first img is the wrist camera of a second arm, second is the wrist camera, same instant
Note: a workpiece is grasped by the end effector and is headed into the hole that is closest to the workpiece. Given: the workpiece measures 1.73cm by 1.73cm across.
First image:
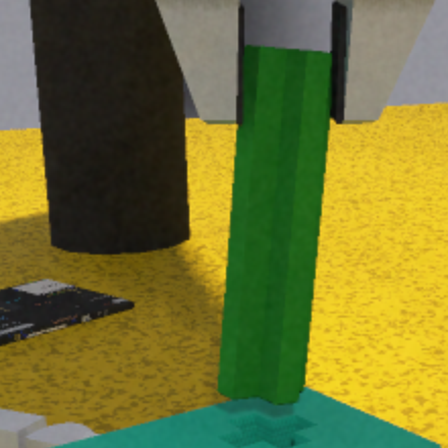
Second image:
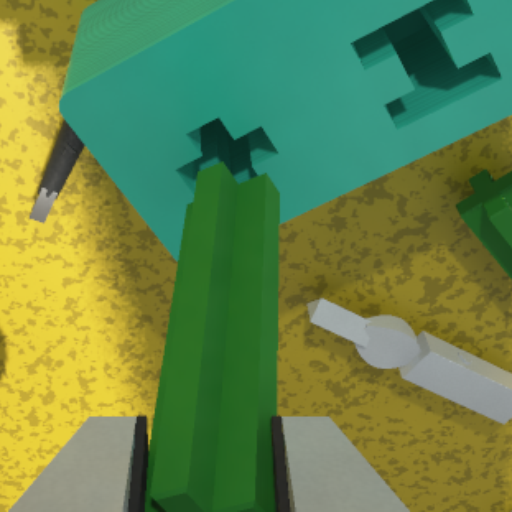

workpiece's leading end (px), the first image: [261, 393]
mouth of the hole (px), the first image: [267, 430]
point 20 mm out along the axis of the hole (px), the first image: [265, 333]
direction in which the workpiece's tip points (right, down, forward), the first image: [-0.08, 0.95, 0.29]
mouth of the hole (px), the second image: [227, 161]
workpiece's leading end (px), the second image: [233, 197]
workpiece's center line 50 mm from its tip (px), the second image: [213, 425]
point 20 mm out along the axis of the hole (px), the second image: [233, 224]
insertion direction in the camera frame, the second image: [-0.04, -0.50, 0.86]
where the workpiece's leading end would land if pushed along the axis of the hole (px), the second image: [231, 177]
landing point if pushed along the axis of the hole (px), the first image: [261, 424]

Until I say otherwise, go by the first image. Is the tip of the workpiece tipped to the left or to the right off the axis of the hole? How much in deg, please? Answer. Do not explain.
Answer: left, 6°

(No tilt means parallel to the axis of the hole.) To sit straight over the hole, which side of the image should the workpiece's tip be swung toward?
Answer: Right

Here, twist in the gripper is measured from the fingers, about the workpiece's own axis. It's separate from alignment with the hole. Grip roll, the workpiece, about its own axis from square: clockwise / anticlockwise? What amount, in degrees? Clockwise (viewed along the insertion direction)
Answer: anticlockwise, 30°

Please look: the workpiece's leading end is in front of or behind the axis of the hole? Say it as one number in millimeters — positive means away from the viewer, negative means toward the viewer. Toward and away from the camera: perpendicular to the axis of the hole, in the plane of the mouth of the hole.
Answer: 3.7

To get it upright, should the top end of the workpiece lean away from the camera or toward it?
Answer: toward

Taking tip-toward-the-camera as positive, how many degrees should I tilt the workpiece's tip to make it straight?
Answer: -5 degrees

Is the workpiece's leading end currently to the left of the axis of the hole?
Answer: yes

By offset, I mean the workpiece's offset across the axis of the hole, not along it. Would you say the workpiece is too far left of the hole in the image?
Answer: Yes
